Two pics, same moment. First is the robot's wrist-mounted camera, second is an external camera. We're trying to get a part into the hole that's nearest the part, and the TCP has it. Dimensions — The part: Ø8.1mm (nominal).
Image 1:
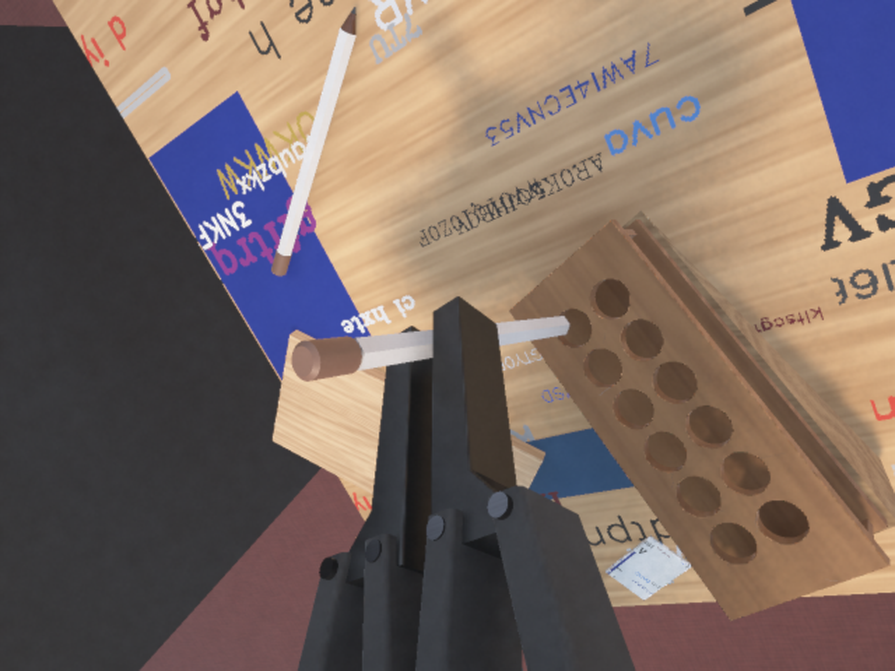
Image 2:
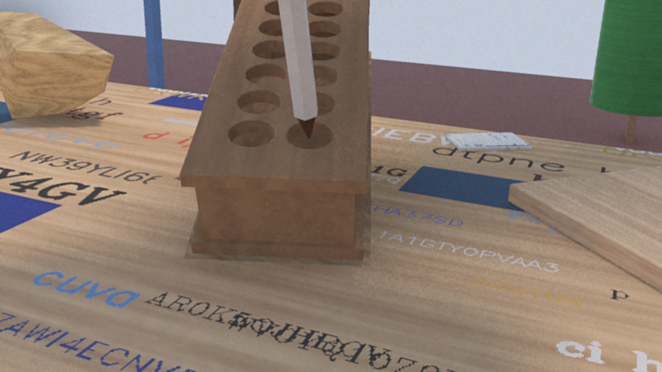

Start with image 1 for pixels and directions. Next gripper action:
Swing the part's tail end 4° down in the image and 4° away from the camera, pivoting on its leading end. Then slide it straight in.
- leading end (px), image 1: (570, 324)
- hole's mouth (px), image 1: (573, 328)
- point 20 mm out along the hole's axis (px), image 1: (550, 336)
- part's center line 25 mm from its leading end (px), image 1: (543, 327)
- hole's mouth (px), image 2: (310, 134)
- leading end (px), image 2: (309, 137)
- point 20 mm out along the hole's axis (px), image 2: (309, 81)
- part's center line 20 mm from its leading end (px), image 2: (302, 85)
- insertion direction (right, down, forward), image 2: [-0.01, 0.77, 0.63]
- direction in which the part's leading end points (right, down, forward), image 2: [0.08, 0.74, 0.67]
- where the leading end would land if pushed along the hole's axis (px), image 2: (309, 138)
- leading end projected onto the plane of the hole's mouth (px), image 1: (570, 324)
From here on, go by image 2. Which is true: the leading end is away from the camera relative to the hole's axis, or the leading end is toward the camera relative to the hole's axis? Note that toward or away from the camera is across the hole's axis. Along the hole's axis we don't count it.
toward
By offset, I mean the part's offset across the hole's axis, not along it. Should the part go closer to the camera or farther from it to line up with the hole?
Farther
